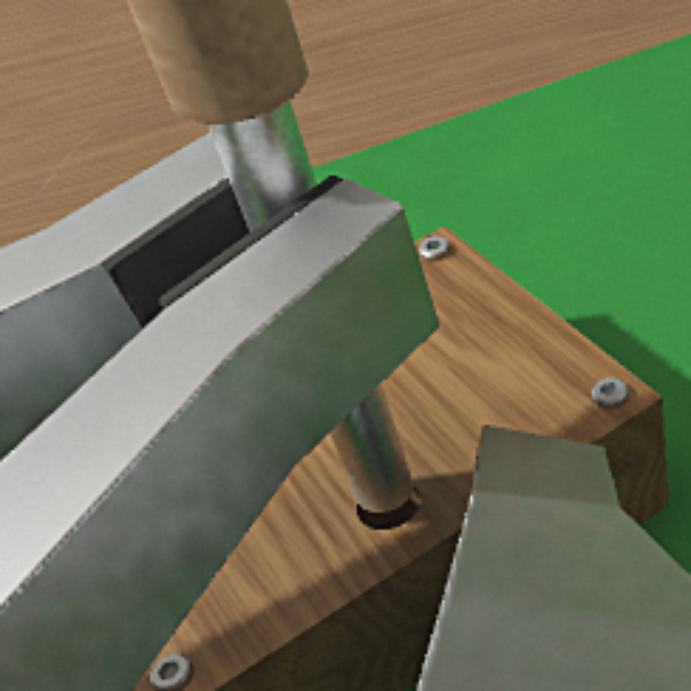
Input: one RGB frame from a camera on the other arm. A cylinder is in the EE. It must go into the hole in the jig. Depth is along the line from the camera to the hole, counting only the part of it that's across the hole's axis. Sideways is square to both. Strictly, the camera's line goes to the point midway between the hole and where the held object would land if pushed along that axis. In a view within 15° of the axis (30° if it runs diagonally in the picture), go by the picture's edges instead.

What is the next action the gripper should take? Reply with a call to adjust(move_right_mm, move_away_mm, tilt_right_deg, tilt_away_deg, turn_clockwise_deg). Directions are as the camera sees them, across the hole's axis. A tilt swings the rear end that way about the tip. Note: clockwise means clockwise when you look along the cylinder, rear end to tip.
adjust(-0.3, -0.1, -2, -2, 0)
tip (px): (384, 489)
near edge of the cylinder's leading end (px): (393, 509)
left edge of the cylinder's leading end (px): (356, 500)
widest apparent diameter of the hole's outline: 65 px
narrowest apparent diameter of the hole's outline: 48 px
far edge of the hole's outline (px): (379, 482)
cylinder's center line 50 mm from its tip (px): (269, 168)
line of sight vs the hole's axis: 42.3°
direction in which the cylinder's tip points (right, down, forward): [0.11, 0.65, 0.75]
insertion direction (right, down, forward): [0.13, 0.62, 0.78]
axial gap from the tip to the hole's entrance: 3.0 mm
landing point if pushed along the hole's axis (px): (390, 502)
